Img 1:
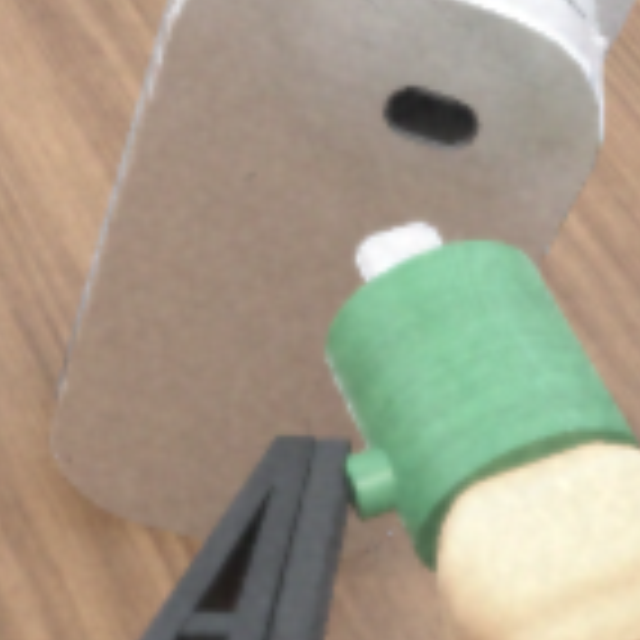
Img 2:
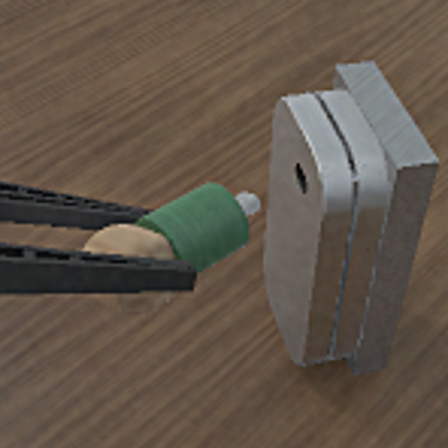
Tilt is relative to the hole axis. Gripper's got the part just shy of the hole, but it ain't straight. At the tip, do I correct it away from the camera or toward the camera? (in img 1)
Away

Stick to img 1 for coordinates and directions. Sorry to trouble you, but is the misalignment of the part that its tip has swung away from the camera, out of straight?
No

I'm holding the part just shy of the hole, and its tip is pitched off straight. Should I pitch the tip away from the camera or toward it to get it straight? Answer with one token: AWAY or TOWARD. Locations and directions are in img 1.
AWAY

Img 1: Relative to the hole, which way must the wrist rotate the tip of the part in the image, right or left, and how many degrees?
Right, 25 degrees

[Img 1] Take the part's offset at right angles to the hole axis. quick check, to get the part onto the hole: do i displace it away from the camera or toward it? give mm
toward the camera, 4 mm

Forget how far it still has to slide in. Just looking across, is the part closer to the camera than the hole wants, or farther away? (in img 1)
farther away

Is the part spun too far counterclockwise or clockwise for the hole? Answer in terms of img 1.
Counterclockwise

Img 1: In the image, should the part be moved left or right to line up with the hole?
Right

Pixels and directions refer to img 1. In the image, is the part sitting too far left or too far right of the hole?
Left

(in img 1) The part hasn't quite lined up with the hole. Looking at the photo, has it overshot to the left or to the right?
It has overshot to the left.
